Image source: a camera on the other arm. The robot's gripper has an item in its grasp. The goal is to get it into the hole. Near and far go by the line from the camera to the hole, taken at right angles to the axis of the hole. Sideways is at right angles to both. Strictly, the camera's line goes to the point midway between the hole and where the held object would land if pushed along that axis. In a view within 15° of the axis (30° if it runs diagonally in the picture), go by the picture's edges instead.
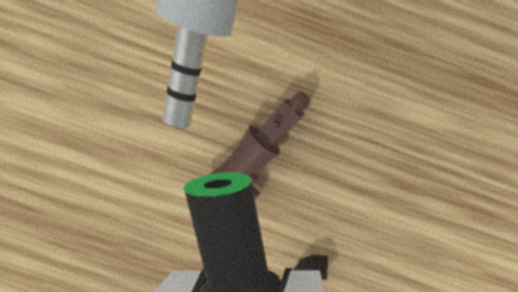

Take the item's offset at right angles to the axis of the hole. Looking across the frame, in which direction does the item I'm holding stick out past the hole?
To the left.

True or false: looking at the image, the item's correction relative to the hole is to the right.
True

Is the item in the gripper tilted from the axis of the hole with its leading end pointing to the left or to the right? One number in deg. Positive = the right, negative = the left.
-21

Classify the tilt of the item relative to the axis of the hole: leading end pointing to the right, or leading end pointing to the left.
Left
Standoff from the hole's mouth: 7.9 mm
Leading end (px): (175, 125)

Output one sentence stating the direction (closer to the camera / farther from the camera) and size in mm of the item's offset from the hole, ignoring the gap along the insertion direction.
The item is 2.9 mm farther from the camera.

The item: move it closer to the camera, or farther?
Closer
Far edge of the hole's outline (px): (216, 179)
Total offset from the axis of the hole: 4.6 mm
